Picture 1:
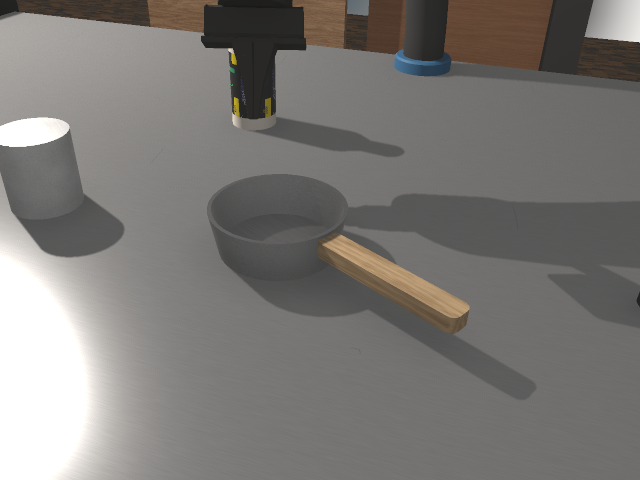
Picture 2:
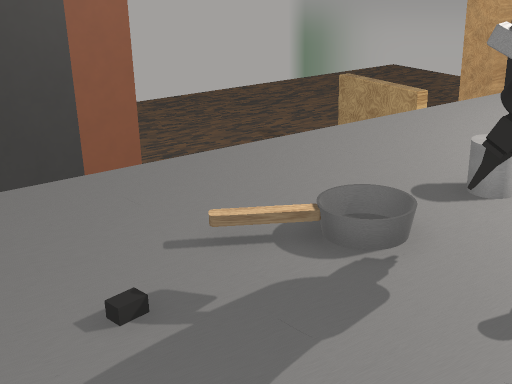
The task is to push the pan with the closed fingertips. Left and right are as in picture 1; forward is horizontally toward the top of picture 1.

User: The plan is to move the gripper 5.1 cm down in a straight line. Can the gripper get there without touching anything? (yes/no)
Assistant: yes
